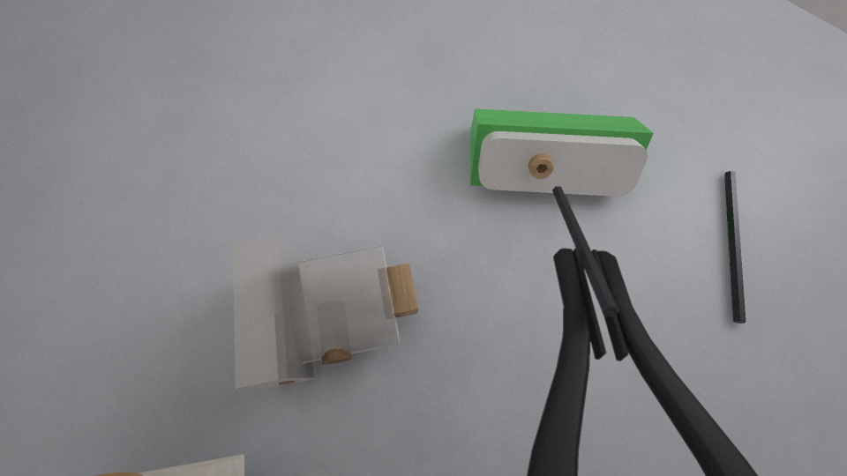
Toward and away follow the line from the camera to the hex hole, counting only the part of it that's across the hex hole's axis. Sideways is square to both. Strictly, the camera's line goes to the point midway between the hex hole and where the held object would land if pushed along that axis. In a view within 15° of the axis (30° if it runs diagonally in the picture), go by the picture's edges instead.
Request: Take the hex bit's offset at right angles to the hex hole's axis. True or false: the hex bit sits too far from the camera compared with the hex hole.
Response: True
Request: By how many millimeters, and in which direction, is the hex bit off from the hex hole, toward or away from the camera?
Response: 9 mm away from the camera
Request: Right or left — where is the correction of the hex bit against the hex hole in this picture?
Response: Left
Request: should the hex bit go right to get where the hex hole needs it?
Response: no
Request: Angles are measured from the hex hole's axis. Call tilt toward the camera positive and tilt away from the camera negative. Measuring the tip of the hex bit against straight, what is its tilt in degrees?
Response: -5.6°
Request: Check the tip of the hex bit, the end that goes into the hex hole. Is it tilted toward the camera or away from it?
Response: Away from it
